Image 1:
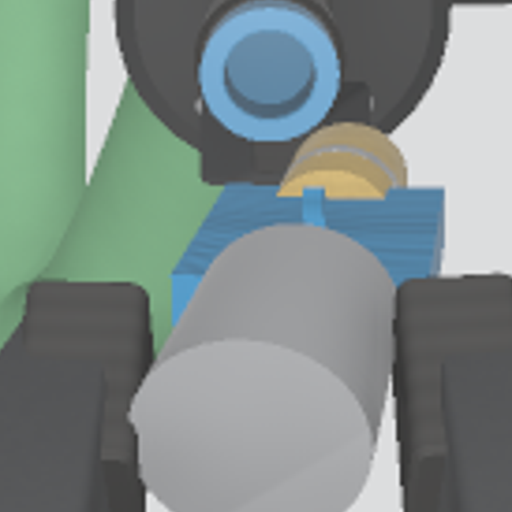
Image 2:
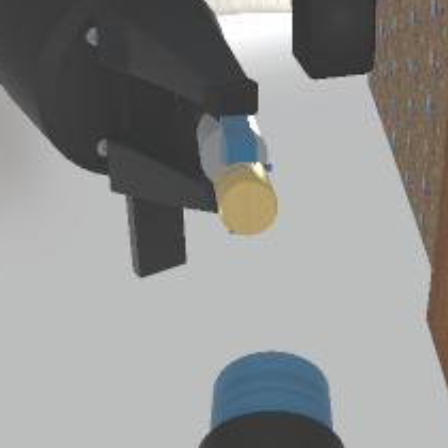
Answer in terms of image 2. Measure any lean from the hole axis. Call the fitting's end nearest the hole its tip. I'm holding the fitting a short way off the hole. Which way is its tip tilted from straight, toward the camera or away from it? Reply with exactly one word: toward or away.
toward
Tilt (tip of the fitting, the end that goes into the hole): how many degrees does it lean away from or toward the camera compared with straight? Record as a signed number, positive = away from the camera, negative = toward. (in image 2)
-10°
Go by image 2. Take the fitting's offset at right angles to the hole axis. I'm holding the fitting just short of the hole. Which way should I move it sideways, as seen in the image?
Right.
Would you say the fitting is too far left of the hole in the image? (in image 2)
Yes
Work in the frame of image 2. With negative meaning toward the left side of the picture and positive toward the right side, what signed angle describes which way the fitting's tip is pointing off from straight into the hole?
+7°
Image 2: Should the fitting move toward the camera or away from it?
away
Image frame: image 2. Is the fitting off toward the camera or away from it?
toward
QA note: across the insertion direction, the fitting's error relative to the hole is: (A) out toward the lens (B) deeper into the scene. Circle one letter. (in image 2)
A
